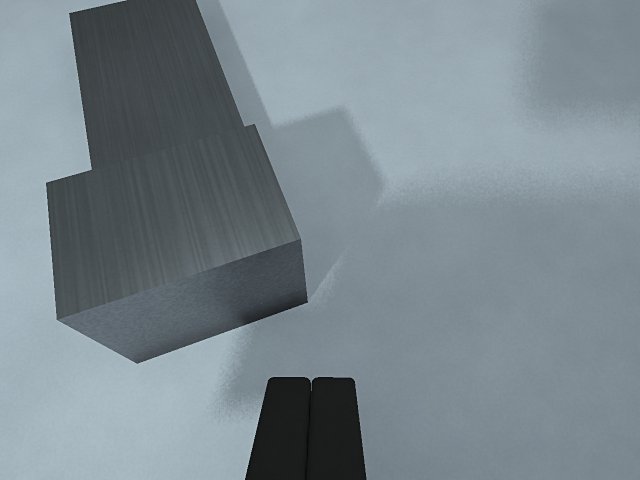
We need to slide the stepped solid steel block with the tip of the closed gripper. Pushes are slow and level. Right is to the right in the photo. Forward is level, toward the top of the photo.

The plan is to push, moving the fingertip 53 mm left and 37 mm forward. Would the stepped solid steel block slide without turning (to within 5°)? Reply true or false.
false

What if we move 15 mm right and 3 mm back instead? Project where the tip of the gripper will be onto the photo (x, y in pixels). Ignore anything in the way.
[372, 410]

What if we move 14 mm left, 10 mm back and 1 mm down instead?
[253, 443]

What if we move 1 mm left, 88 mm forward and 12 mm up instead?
[309, 103]

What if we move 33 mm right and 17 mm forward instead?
[435, 326]

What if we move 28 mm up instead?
[307, 374]

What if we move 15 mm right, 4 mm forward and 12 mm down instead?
[367, 386]
